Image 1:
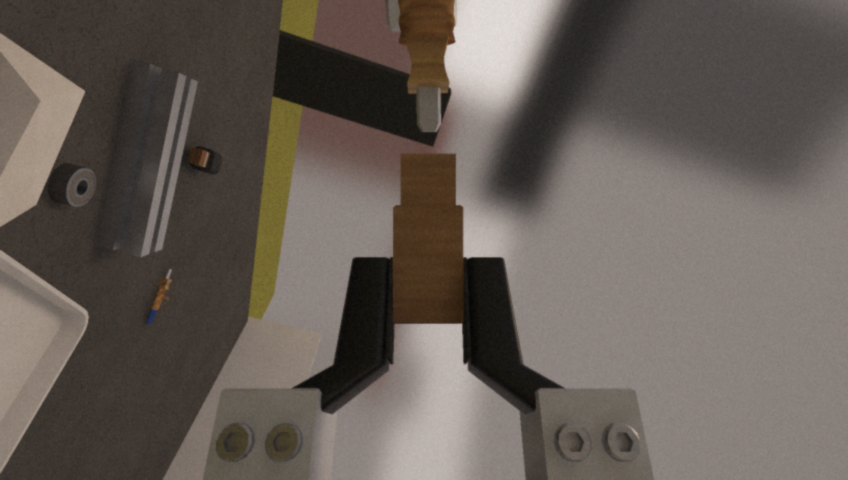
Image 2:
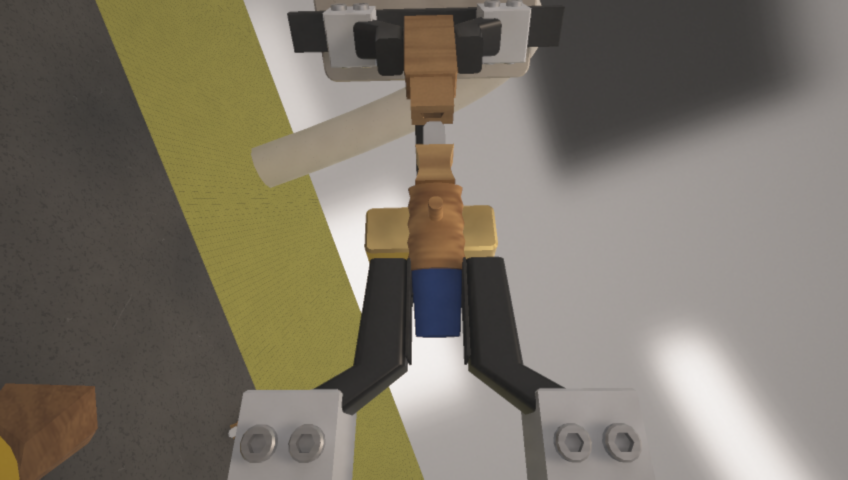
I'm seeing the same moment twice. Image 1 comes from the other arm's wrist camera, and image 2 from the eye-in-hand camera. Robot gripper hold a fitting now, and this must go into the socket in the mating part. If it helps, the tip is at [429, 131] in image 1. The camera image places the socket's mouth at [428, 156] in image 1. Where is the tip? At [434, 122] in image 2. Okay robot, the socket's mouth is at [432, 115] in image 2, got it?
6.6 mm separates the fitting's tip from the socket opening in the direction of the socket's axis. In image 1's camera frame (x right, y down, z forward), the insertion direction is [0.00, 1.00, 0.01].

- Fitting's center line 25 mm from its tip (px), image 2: [435, 205]
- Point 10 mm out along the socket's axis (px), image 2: [433, 143]
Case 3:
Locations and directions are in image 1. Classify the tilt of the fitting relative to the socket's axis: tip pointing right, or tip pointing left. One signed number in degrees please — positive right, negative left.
1.2
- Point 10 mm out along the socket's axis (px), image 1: [428, 111]
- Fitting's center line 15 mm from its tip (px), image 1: [427, 66]
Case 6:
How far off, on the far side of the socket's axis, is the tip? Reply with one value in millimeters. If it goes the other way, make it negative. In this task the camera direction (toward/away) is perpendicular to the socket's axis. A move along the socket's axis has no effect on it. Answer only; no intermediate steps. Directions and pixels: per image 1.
4.3
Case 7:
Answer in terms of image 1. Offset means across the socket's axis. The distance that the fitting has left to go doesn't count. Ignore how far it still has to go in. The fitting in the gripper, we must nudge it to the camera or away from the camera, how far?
To the camera, 4.3 mm.
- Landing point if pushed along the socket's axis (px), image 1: [429, 160]
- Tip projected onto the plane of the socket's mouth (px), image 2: [433, 104]
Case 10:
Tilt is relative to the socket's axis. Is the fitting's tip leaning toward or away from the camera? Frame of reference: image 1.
It's leaning away from the camera.
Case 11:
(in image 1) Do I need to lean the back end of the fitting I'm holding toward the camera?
No.
